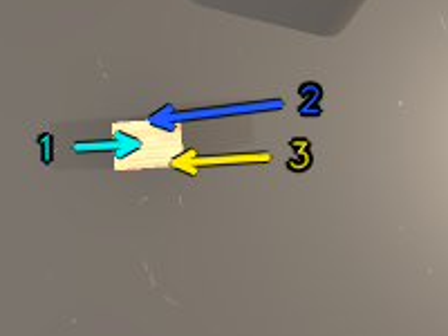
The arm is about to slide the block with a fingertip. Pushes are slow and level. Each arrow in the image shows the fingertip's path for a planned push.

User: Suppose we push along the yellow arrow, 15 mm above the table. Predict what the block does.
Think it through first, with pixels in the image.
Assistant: The push goes from [267, 156] to [175, 162].
In the image, it goes mostly left.
The center of mass is at [146, 143].
The push's line passes below the center of mass.
Pushing left, below the center of mass, turns it clockwise.
Answer: It slides, and turns clockwise by about 10° (seen from above).
